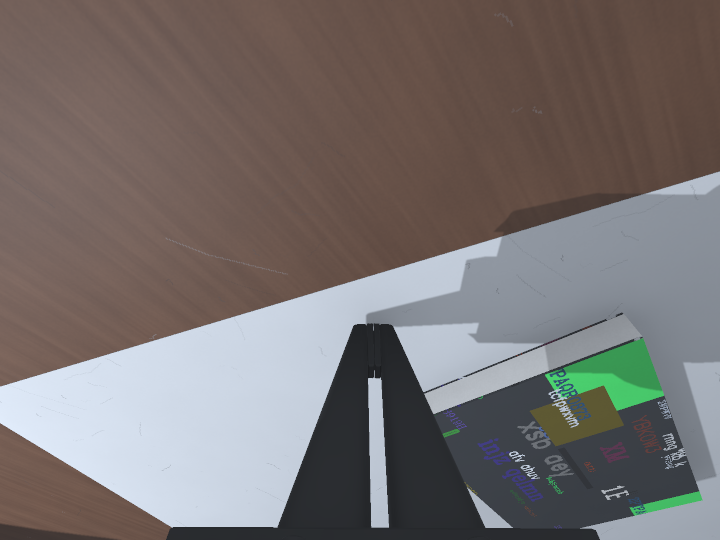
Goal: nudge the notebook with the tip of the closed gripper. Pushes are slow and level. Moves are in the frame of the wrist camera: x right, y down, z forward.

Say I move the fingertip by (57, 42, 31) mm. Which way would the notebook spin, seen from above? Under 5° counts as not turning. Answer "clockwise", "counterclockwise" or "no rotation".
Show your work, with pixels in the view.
The push goes from (372, 329) to (498, 412).
In the view, it goes mostly right.
The center of mass is at (562, 455). Projected to the push's height, it's at (560, 450).
The push's line passes through the center of mass.
Pushing right, through the center of mass, slides it with almost no turn.
Answer: no rotation
